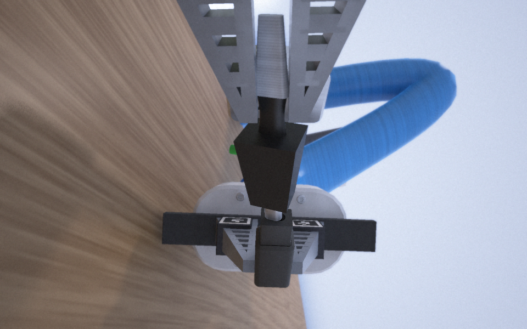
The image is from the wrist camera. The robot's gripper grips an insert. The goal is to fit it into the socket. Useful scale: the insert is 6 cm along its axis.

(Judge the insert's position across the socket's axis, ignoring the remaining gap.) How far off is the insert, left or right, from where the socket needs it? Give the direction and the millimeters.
1.1 mm left
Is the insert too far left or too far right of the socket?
left
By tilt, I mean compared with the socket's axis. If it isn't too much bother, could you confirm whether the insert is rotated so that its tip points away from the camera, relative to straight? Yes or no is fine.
Yes
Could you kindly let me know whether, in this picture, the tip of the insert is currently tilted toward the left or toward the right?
The tip is tilted toward the right.
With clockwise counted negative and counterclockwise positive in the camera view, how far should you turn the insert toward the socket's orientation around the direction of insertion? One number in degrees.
+18°
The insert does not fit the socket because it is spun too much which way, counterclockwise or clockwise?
clockwise
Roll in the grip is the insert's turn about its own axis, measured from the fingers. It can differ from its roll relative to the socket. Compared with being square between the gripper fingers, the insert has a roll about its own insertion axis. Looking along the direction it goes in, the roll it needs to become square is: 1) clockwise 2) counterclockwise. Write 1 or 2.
2
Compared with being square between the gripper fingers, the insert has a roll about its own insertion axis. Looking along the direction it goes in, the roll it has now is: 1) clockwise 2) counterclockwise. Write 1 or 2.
1
